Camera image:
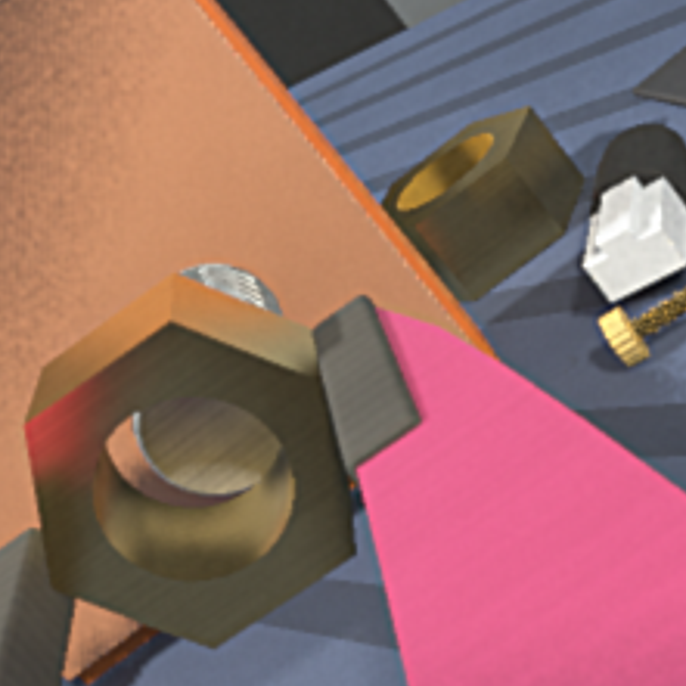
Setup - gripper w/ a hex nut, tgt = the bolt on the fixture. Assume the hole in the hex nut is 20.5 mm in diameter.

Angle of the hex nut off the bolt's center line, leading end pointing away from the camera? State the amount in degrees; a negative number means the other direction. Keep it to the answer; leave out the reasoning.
-1
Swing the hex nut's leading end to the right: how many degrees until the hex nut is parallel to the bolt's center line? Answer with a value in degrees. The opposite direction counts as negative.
0
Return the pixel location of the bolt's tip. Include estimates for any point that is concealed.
[216, 420]
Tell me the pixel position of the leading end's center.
[193, 425]
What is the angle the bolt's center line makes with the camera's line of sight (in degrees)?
22
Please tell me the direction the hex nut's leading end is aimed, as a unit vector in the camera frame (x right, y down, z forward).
[-0.02, -0.26, 0.96]
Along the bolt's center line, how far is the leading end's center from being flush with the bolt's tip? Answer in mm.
0.4 mm
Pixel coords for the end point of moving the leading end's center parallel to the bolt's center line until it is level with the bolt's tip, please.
[193, 424]
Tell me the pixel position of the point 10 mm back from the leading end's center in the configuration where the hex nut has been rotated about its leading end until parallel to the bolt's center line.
[193, 461]
